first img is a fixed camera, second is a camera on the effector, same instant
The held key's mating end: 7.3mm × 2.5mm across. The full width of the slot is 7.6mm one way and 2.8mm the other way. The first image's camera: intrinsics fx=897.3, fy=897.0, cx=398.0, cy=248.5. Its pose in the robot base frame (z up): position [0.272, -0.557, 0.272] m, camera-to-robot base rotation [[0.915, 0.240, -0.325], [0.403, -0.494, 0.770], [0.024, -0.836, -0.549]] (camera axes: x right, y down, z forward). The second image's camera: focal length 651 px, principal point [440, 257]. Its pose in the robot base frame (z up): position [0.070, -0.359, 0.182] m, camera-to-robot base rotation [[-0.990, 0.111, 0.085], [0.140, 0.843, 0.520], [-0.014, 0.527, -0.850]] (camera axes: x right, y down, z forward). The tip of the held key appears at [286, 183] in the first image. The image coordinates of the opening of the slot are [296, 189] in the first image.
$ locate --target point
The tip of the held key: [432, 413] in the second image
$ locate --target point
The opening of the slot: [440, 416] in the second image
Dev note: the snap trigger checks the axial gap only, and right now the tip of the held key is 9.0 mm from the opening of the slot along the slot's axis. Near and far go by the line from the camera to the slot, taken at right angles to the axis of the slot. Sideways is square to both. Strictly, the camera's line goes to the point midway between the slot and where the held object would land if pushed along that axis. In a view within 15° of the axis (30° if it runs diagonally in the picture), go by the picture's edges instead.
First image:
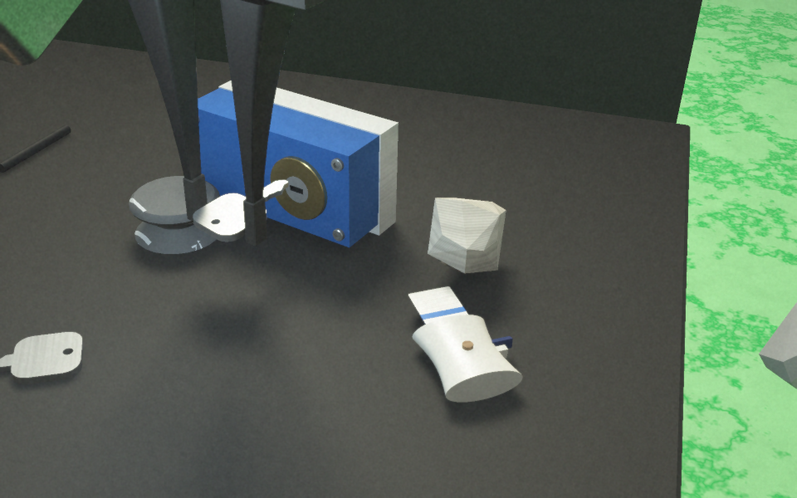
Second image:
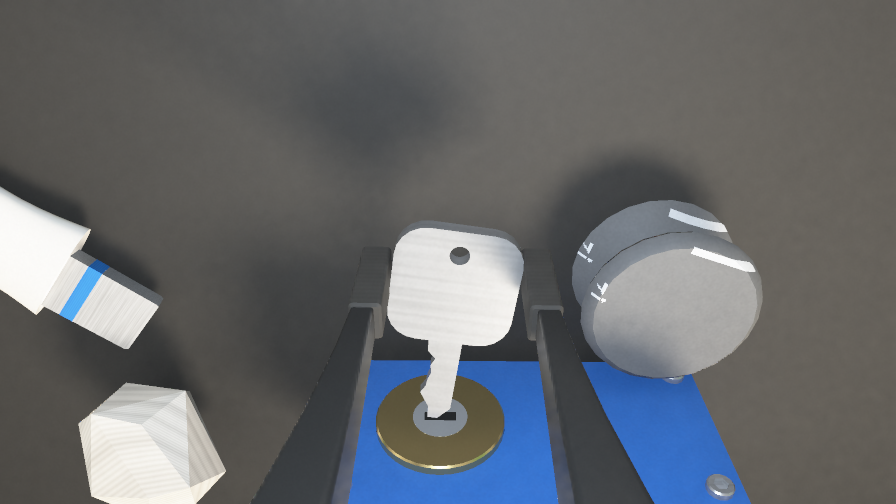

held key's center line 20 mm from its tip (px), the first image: [253, 202]
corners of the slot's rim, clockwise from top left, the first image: [289, 184], [303, 189], [303, 194], [290, 190]
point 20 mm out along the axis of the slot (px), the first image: [269, 208]
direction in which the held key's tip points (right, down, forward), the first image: [0.64, -0.47, 0.61]
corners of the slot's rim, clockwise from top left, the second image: [424, 411], [455, 412], [455, 420], [424, 420]
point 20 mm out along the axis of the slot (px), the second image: [439, 352]
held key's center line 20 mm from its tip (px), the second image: [444, 341]
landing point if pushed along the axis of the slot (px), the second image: [432, 441]
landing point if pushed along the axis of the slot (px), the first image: [298, 175]

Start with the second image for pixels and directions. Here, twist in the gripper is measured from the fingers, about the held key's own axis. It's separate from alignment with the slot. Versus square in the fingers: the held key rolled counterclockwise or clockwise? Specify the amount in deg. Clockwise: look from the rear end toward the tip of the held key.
0°

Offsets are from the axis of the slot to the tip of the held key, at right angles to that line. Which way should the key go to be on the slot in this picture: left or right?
right

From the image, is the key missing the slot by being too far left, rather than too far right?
Yes

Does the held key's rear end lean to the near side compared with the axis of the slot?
no

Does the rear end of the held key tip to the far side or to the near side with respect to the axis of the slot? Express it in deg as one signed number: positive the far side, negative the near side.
4

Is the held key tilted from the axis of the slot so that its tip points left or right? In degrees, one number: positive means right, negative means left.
-8

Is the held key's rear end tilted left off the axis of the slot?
no

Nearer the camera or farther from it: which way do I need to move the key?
Farther from it.

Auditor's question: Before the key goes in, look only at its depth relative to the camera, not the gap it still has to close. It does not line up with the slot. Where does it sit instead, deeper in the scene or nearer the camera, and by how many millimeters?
Nearer the camera, 8.0 mm

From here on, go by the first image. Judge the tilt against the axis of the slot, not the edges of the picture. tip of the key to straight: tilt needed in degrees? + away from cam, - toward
+9°

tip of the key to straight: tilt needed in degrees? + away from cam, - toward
+9°
